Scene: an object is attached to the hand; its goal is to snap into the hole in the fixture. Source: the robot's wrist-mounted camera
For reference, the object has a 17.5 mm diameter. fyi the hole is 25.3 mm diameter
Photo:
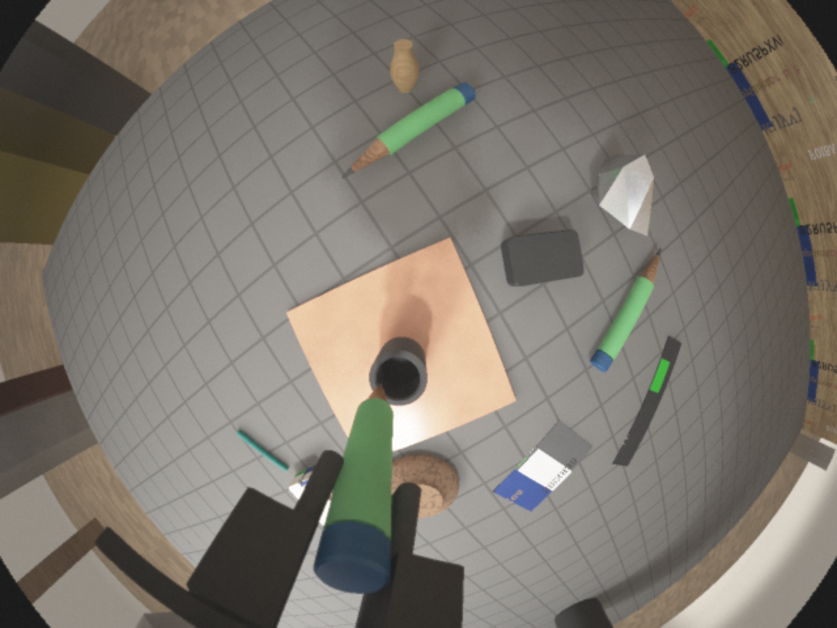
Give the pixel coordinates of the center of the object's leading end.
(380, 384)

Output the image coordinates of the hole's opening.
(398, 378)

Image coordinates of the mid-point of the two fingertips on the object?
(367, 481)

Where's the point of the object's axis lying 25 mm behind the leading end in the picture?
(377, 402)

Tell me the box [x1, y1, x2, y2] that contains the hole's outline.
[376, 357, 420, 399]

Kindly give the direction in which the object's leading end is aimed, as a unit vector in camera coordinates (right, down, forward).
[-0.06, -0.15, 0.99]

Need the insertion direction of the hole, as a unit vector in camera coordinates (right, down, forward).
[0.00, -0.09, 1.00]

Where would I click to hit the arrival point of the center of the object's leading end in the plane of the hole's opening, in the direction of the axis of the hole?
(380, 383)

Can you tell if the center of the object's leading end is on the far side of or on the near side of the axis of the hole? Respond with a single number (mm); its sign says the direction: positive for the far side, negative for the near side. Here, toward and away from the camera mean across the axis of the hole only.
6

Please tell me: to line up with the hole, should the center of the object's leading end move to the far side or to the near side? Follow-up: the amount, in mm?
6 mm to the near side

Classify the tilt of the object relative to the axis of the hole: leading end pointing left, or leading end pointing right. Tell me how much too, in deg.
4° left

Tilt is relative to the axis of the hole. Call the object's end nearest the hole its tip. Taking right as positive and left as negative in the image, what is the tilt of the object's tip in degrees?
-4°

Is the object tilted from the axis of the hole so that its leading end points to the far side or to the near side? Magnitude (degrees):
2° to the near side

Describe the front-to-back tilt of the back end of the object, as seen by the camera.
Leaning away from the camera
